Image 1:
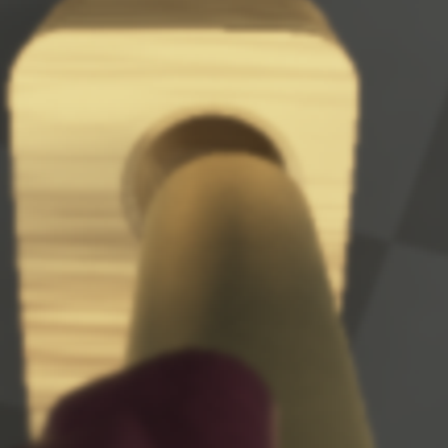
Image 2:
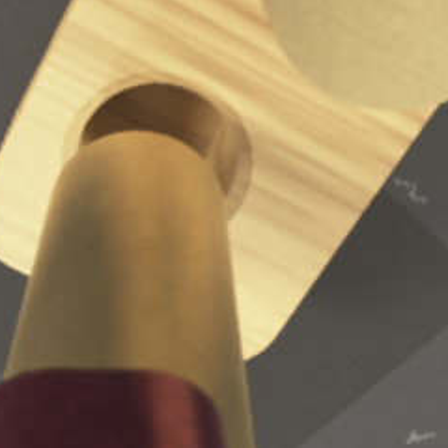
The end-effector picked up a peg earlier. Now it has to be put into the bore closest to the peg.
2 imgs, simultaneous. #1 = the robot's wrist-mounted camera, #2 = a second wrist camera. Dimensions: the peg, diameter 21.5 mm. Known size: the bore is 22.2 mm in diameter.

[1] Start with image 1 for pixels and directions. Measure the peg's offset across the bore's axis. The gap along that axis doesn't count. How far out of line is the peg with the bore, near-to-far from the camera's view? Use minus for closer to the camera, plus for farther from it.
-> -1 mm
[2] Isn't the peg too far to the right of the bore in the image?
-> Yes
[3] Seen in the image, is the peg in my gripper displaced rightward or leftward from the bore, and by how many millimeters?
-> Rightward, 2 mm
